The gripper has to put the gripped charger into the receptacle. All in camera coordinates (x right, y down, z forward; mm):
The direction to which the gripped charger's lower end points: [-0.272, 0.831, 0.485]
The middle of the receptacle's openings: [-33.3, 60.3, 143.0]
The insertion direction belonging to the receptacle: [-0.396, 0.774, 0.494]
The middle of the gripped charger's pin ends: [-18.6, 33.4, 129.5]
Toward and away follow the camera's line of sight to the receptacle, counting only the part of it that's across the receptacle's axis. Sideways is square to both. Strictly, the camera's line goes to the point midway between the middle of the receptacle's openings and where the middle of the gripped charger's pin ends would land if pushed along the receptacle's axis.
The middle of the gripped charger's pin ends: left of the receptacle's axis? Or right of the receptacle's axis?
right
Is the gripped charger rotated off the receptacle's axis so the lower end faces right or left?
right
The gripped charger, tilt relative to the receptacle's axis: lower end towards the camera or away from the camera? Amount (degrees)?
0°
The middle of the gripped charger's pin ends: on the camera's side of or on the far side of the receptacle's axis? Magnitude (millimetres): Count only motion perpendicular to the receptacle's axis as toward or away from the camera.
3.4 mm to the far side
